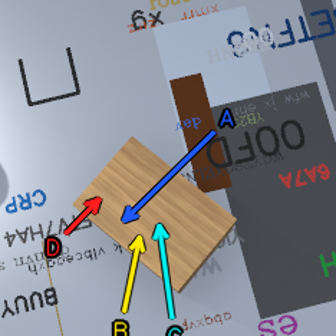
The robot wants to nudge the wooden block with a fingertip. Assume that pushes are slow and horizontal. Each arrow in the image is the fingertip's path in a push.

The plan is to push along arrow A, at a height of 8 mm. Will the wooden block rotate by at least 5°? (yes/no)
yes
